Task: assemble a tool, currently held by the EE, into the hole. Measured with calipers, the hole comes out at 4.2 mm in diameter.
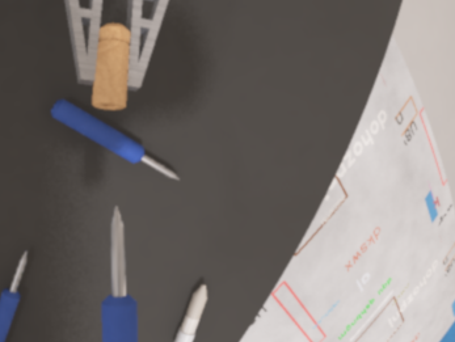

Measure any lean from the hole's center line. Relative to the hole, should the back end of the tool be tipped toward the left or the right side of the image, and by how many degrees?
Toward the left side, 5.4 degrees
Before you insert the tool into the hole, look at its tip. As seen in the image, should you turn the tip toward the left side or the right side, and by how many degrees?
The right side, 5.4 degrees
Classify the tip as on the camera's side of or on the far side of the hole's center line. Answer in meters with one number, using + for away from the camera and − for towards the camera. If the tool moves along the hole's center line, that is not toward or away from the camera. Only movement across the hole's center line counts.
-0.0003
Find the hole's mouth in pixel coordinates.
(108, 106)
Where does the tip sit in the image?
(116, 206)
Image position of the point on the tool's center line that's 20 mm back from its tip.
(118, 280)
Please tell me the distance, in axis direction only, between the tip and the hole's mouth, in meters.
0.0274
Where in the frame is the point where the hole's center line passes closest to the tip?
(102, 205)
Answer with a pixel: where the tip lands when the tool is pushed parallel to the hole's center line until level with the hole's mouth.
(123, 106)
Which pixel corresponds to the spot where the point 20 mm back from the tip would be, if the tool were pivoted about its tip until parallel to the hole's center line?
(111, 279)
